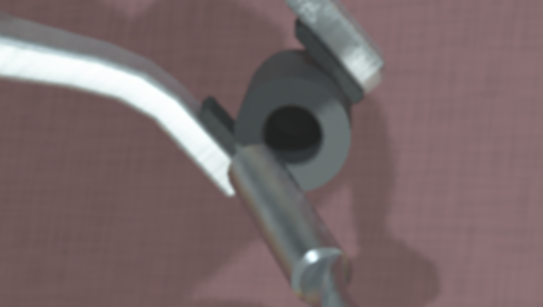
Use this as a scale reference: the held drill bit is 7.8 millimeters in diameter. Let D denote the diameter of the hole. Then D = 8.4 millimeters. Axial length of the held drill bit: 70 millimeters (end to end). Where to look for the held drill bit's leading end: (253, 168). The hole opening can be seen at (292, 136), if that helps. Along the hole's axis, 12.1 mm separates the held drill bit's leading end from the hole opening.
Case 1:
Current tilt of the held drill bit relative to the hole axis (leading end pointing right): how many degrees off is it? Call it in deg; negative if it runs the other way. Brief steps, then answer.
Leading end at (253, 168)
30 mm back along its center line: (320, 274)
If it were straight, that would be at (234, 233)
The difference has a component of 83.0 px right
At about 8.41 px/mm, that's 83.0 / 8.41 = 9.9 mm
Its back end leans asin(9.9 / 30) = 19° that way, so its leading end points left
Answer: -19
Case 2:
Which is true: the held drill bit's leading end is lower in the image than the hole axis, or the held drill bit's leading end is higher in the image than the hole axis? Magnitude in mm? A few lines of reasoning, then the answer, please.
Leading end at (253, 168), hole at (292, 136)
Gap along the axis ≈ 12.1 mm
Pushed straight in, it lands at (259, 147)
Its miss has a component of 11.0 px down in the image
Scale that way ≈ 6.84 px/mm
Offset = 11.0 / 6.84 = 1.6 mm
Answer: 1.6 mm lower
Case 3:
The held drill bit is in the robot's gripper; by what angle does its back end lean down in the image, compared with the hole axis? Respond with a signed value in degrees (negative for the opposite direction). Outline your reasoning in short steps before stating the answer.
Leading end at (253, 168)
30 mm back along its center line: (320, 274)
If it were straight, that would be at (234, 233)
The difference has a component of 47.1 px down in the image
At about 8.02 px/mm, that's 47.1 / 8.02 = 5.9 mm
Its back end leans asin(5.9 / 30) = 11° that way, so its leading end points up in the image
Answer: +11
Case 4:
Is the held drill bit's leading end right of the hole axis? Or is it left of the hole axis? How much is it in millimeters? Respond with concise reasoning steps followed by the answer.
Leading end at (253, 168), hole at (292, 136)
Gap along the axis ≈ 12.1 mm
Pushed straight in, it lands at (259, 147)
Its miss has a component of 33.5 px left
Scale that way ≈ 6.95 px/mm
Offset = 33.5 / 6.95 = 4.8 mm
Answer: 4.8 mm left
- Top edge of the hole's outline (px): (291, 107)
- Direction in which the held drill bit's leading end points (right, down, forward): [-0.36, -0.54, 0.76]
